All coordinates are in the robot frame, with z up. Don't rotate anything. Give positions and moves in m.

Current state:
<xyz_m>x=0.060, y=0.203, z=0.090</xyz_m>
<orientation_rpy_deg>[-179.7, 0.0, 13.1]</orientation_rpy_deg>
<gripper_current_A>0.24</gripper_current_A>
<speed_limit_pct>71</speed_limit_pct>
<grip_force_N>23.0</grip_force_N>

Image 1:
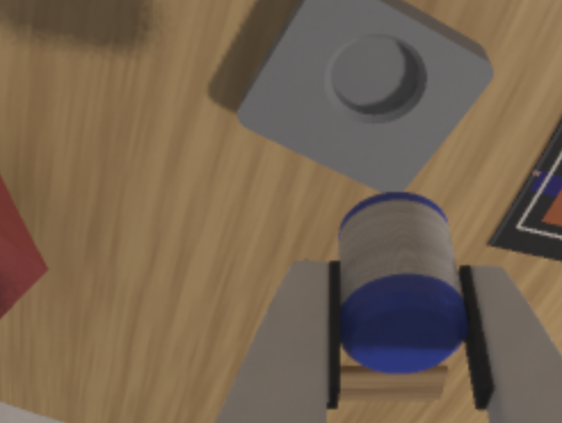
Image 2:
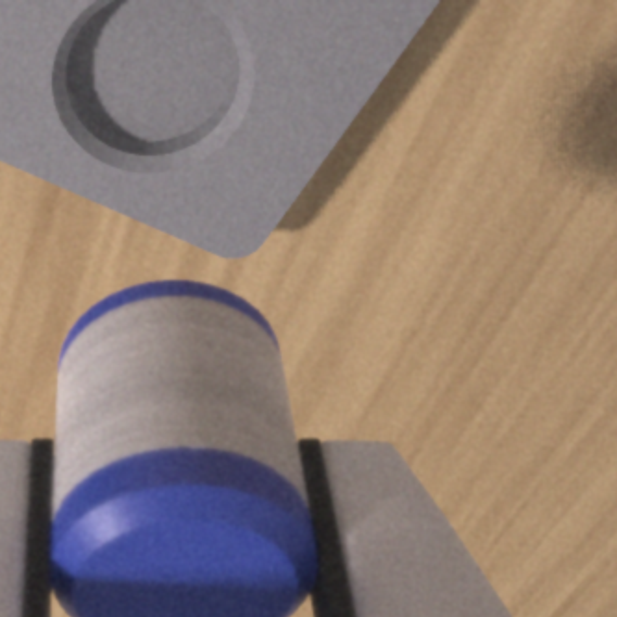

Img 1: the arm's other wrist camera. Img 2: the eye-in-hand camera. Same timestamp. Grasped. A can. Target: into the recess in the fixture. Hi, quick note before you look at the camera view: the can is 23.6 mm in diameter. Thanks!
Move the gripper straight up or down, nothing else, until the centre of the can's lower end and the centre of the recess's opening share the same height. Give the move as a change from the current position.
x=0.000, y=0.000, z=-0.064
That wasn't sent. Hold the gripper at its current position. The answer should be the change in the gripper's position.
x=0.000, y=0.000, z=0.000
